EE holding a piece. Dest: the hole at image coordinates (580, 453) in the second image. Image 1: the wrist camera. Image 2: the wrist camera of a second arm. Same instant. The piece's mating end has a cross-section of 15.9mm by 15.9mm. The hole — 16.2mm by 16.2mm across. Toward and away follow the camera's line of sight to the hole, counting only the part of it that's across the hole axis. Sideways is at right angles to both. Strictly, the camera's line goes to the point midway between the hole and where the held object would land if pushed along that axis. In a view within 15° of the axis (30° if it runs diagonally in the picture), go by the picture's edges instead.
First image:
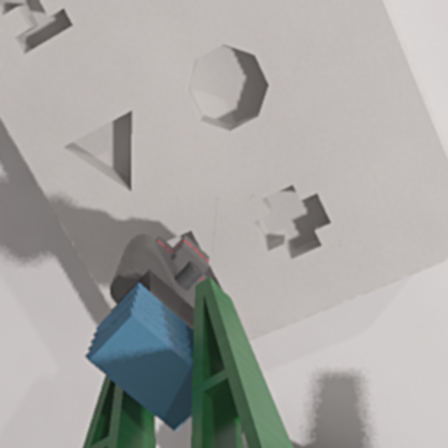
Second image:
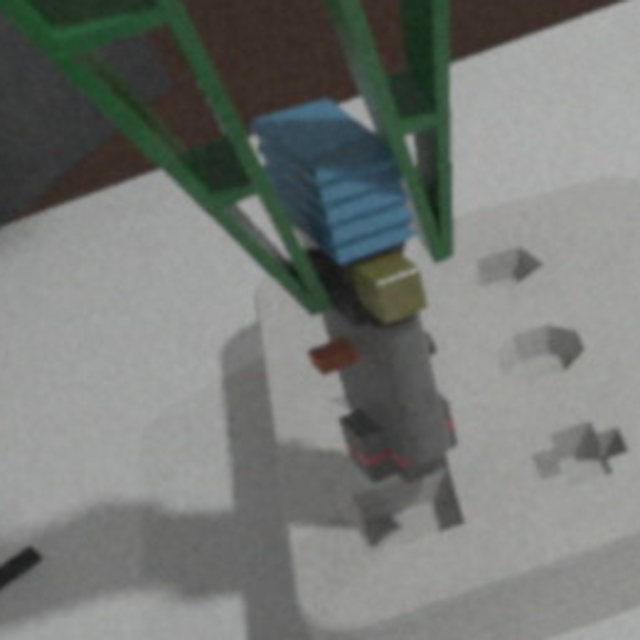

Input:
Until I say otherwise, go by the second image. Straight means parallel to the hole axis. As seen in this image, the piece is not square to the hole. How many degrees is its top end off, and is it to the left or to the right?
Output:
7 degrees, to the right

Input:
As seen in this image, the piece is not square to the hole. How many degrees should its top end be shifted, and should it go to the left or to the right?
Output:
7 degrees, to the left

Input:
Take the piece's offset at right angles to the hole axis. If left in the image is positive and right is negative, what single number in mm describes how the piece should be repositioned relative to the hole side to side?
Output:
-27.9 mm

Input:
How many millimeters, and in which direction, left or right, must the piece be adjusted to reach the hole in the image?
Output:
27.9 mm, right

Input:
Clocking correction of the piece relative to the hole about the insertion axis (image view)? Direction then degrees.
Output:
CW 20 deg

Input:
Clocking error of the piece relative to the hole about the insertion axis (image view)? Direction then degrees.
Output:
CCW 20 deg

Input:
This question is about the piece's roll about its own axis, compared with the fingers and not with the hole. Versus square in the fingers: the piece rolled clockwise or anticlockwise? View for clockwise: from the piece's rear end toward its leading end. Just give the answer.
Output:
Anticlockwise
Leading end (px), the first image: (174, 268)
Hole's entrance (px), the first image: (292, 222)
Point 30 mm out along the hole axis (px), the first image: (286, 267)
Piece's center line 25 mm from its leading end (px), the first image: (167, 305)
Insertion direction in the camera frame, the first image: [0.16, -0.43, 0.89]
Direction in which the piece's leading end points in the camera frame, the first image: [0.06, -0.38, 0.92]
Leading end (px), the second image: (405, 454)
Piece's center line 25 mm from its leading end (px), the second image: (374, 333)
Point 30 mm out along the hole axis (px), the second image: (538, 317)
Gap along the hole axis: 8.5 mm
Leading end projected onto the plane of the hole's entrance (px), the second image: (421, 490)
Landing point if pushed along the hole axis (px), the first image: (180, 256)
